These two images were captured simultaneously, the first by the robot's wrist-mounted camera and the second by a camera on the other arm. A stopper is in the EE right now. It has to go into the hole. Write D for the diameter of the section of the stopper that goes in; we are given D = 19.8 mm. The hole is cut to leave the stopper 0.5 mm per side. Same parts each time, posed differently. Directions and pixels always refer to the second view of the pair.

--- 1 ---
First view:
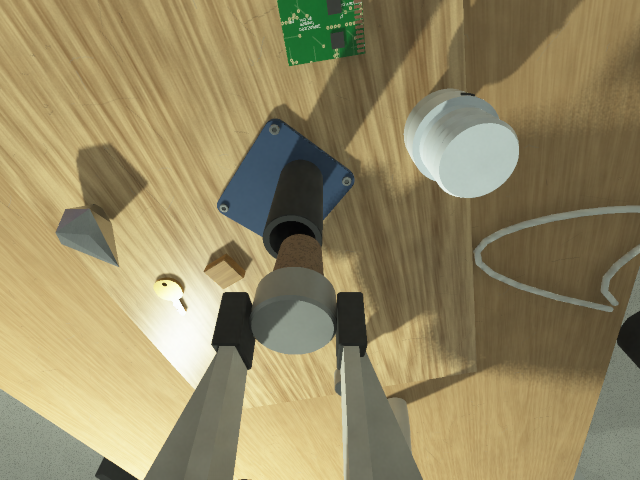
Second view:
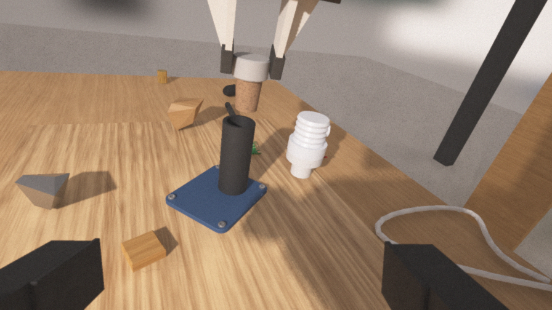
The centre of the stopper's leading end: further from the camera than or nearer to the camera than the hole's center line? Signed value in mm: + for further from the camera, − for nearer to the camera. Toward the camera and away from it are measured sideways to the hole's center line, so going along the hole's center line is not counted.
2.4
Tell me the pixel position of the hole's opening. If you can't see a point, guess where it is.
(239, 121)
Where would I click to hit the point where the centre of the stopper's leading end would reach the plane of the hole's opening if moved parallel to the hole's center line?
(244, 120)

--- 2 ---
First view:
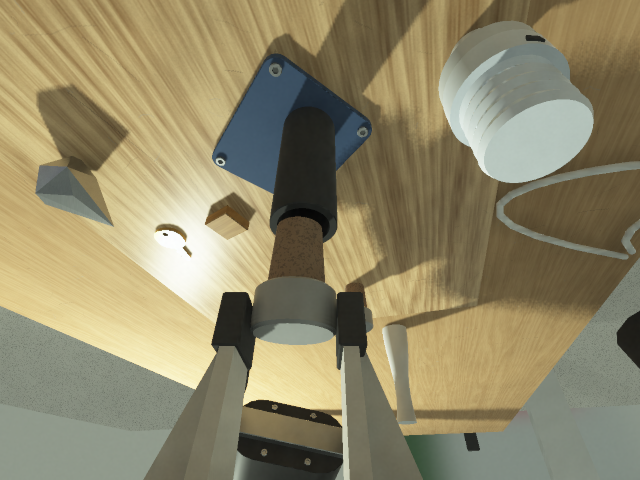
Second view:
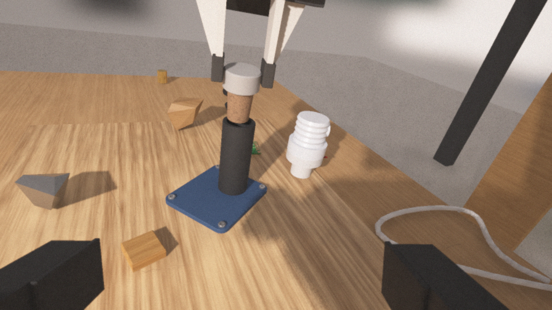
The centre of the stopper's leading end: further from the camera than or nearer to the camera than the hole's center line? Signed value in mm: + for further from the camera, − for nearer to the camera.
1.1
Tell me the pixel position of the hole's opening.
(239, 121)
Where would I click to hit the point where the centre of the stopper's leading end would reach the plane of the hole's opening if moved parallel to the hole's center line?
(237, 120)

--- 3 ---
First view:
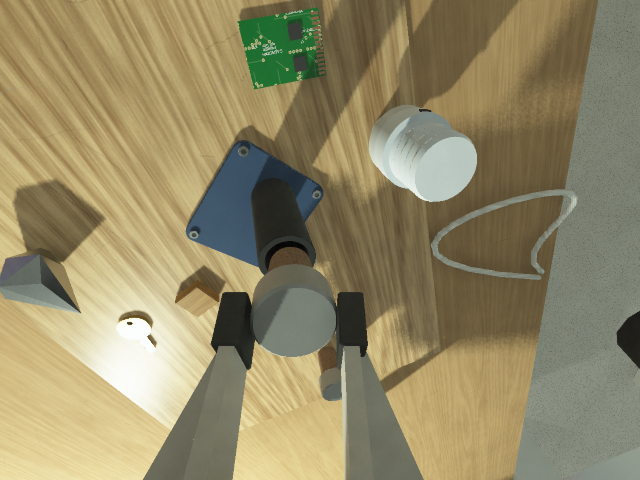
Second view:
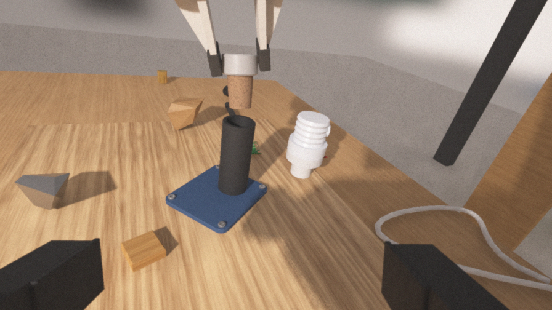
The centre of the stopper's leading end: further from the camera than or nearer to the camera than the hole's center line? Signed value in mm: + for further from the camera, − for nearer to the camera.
4.5
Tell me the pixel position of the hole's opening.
(239, 121)
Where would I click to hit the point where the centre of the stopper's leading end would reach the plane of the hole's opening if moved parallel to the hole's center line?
(239, 119)
